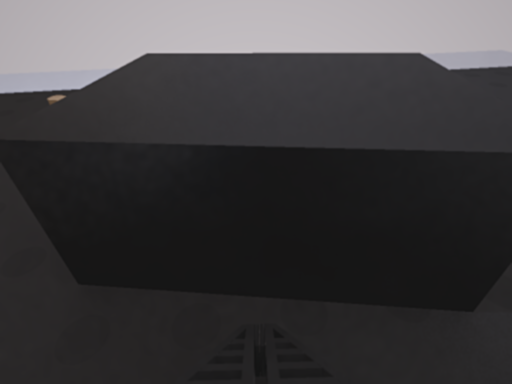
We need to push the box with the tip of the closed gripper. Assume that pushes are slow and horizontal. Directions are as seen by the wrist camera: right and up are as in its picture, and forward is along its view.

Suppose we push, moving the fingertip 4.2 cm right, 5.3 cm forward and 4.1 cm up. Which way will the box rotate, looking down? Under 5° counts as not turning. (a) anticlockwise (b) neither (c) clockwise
a
